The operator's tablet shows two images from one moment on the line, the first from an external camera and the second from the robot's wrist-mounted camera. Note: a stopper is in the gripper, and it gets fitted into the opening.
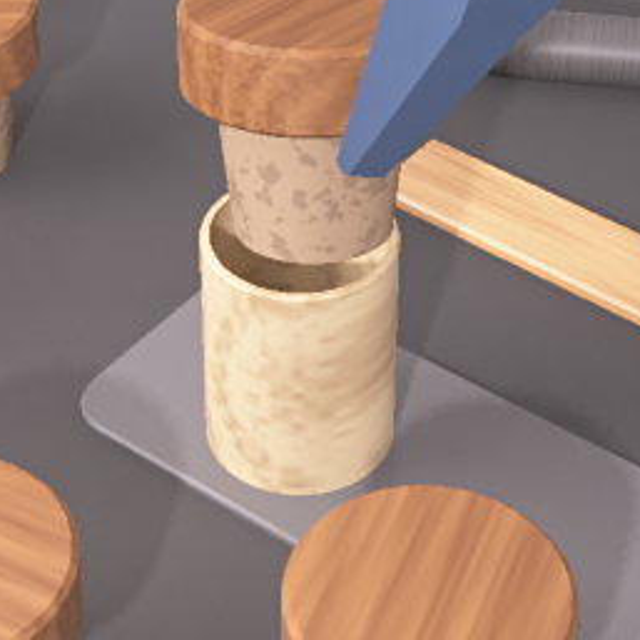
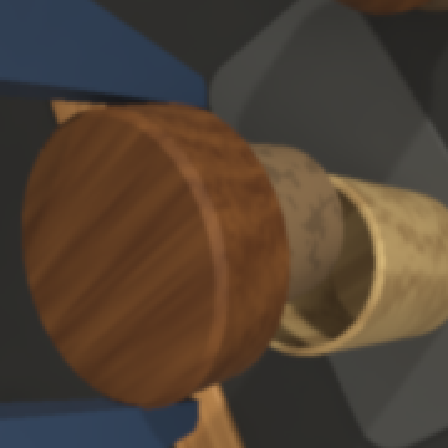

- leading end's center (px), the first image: x=313, y=225
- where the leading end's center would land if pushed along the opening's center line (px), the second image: x=303, y=222

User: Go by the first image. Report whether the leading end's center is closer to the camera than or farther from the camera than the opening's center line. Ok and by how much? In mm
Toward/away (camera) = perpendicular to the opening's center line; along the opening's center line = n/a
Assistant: 6.4 mm closer

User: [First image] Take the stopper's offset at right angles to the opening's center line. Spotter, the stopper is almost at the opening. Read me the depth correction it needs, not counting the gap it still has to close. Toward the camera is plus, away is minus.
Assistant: -6.4 mm
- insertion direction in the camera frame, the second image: [0.64, 0.02, 0.77]

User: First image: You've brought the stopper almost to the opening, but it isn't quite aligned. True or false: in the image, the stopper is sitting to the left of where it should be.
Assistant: False

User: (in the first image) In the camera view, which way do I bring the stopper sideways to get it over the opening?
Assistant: To the left
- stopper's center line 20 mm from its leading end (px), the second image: x=192, y=241
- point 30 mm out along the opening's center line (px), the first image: x=299, y=71
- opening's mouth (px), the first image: x=299, y=233

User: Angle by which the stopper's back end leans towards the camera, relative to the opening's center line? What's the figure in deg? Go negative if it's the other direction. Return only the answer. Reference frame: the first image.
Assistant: -12

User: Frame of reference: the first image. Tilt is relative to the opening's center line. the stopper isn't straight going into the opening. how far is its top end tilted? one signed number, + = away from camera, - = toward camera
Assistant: +12°
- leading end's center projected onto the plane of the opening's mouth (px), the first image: x=313, y=260
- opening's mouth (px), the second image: x=299, y=263
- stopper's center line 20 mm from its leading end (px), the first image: x=312, y=101
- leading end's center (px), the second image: x=280, y=220

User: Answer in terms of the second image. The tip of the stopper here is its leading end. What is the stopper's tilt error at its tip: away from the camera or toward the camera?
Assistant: The tip is off by 4° toward the camera.

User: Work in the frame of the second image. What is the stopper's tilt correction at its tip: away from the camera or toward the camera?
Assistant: The tip needs 4° away from the camera.
